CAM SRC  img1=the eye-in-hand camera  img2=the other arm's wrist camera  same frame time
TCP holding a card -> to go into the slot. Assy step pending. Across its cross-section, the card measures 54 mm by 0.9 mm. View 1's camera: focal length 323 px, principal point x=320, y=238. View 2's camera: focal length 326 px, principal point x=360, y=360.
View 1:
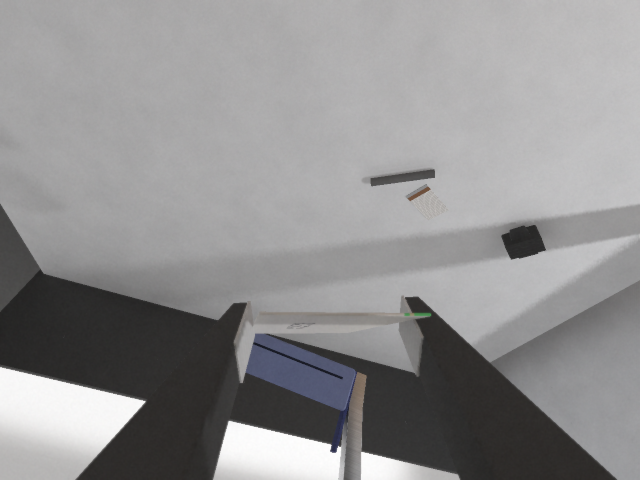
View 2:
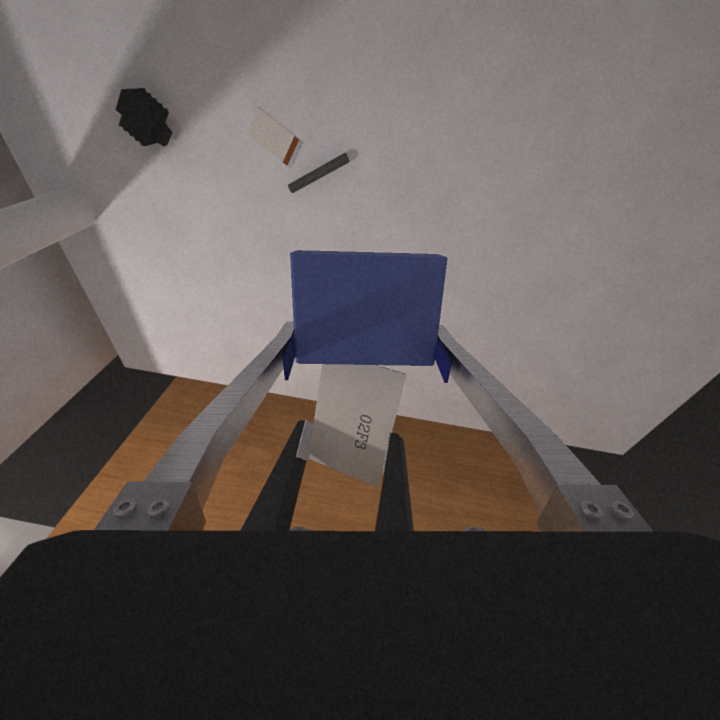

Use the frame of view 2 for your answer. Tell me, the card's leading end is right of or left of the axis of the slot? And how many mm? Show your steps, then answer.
Leading end at x=364, y=361, slot at x=358, y=354
Gap along the axis ≈ 9.2 mm
Pushed straight in, it lands at x=364, y=347
Its miss has a component of 5.6 px right
Scale that way ≈ 1.72 px/mm
Offset = 5.6 / 1.72 = 3.3 mm
Answer: Right, 3.3 mm
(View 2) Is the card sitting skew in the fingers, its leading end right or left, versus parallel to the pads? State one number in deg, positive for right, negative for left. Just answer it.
14
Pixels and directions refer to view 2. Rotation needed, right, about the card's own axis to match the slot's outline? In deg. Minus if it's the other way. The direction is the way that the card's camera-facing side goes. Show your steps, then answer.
Across its leading end, its midline runs from x=326, y=349 to x=404, y=373
Matched to the slot, that would run from x=322, y=354 to x=404, y=367
So it's rolled about 22° left
Answer: 22
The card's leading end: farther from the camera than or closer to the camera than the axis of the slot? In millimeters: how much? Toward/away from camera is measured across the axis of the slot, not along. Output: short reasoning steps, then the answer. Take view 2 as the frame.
Leading end at x=364, y=361, slot at x=358, y=354
Gap along the axis ≈ 9.2 mm
Pushed straight in, it lands at x=364, y=347
Its miss has a component of 8.0 px farther from the camera
Scale that way ≈ 0.6 px/mm
Offset = 8.0 / 0.6 = 13.3 mm
Answer: Farther, 13.3 mm
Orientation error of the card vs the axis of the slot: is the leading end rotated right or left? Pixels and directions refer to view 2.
Right
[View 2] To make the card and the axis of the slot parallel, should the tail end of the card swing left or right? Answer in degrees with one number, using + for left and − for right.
-8
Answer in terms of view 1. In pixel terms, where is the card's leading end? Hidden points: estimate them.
x=299, y=332
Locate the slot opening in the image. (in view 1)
x=296, y=360
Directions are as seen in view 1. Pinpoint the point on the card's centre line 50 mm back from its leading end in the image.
x=321, y=324
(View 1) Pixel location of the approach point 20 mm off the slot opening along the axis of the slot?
x=297, y=358
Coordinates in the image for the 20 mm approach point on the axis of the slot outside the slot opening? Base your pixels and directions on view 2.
x=357, y=386
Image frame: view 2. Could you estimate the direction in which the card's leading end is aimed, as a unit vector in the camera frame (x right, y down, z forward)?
[0.17, -0.92, -0.36]
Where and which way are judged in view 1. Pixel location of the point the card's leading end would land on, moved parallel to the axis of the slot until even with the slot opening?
x=299, y=334
